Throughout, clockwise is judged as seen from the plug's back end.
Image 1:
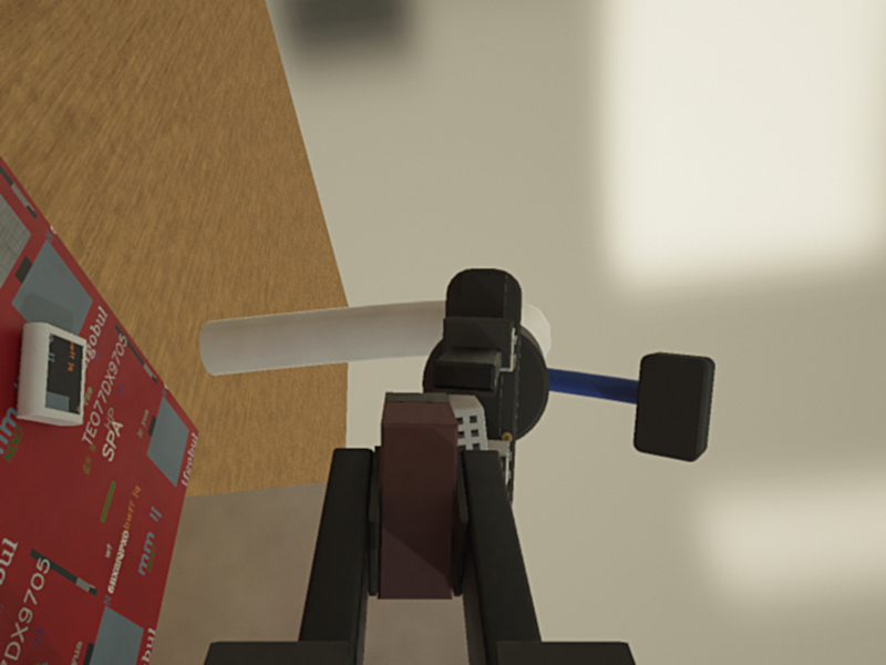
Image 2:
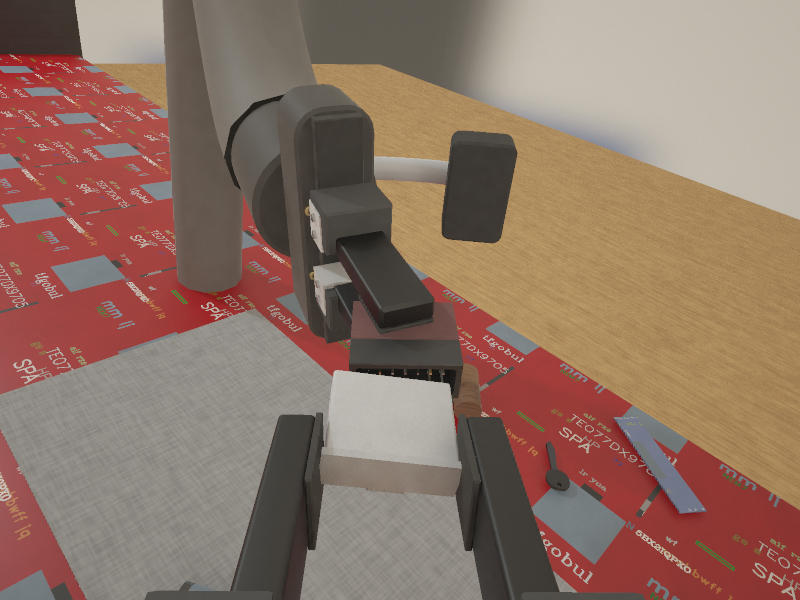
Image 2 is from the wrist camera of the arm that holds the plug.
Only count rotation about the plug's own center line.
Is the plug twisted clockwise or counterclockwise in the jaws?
clockwise
